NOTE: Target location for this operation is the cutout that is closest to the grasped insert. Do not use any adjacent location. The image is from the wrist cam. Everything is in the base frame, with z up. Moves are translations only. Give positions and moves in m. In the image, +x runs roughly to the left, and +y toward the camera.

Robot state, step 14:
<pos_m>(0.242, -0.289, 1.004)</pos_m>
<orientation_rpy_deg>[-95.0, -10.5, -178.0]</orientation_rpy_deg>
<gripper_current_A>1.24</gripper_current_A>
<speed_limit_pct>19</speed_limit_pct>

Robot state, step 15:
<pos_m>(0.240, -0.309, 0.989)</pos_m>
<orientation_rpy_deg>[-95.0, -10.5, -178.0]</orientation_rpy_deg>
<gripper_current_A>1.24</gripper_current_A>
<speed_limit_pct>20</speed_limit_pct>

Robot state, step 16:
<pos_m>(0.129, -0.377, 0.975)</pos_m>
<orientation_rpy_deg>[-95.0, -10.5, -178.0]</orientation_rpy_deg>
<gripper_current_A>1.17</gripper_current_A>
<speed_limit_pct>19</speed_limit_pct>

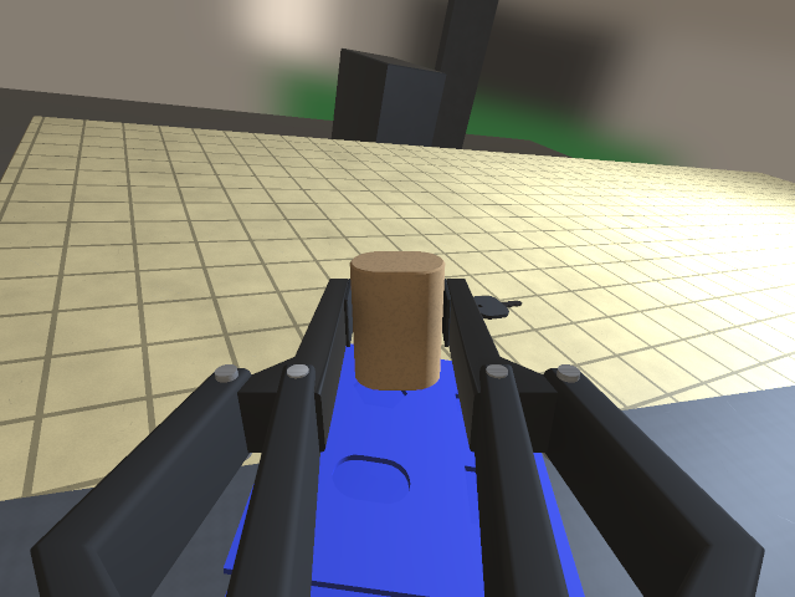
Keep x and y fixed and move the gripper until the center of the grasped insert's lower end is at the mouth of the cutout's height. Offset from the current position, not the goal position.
(0.000, 0.000, -0.047)
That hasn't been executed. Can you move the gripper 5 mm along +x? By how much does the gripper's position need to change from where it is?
(0.005, 0.000, 0.000)
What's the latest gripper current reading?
1.17 A
